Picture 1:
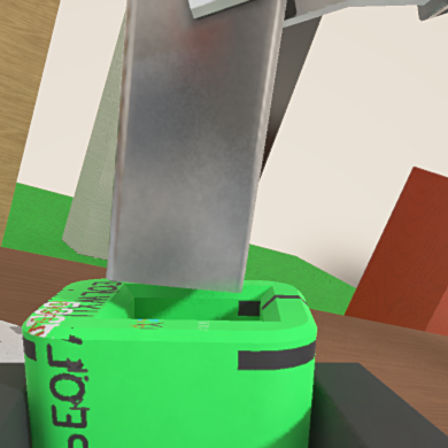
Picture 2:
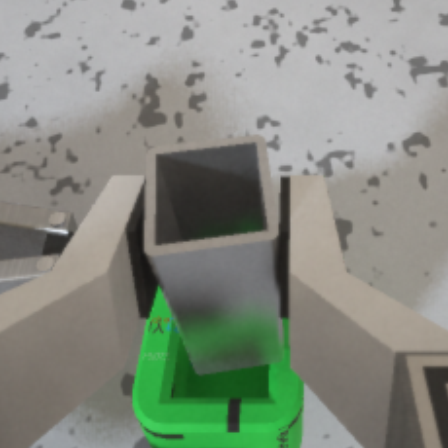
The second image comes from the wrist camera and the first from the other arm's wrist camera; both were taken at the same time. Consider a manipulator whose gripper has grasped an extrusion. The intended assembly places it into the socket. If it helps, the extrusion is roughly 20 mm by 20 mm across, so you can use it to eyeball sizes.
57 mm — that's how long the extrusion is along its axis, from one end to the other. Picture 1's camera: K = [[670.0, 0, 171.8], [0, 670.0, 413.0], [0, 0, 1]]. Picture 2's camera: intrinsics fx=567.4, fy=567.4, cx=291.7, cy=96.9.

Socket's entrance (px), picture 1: [192, 300]
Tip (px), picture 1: [171, 273]
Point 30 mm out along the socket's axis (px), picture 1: [194, 84]
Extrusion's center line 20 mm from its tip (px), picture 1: [186, 136]
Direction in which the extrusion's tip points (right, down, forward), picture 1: [-0.11, 0.92, 0.38]
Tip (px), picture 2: [236, 323]
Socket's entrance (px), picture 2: [223, 345]
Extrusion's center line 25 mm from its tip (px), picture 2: [227, 277]
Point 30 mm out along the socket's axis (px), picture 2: [210, 275]
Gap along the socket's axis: 4 mm
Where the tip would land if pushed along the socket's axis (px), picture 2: [237, 330]
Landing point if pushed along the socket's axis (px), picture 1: [171, 295]
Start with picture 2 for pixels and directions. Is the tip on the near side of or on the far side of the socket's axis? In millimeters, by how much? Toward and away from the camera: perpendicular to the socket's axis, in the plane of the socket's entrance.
Far side, 3 mm
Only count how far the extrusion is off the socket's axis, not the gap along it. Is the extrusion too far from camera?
Yes
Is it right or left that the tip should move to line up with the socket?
Left
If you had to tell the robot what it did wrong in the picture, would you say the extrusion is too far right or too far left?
I'd say it's too far right.
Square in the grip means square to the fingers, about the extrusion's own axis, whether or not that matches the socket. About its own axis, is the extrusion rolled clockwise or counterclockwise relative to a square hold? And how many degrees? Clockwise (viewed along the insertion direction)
Counterclockwise, 9 degrees
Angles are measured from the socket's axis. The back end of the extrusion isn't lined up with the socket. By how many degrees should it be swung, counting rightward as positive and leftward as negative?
+2°
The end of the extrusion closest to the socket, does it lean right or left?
It leans right.
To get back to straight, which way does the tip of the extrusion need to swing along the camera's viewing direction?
Toward the camera
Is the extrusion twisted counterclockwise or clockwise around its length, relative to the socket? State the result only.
Counterclockwise
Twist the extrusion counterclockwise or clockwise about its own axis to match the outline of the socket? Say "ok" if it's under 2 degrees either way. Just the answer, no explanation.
Clockwise
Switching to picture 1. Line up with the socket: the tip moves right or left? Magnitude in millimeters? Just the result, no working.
Right, 3 mm
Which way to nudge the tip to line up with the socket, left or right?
Right
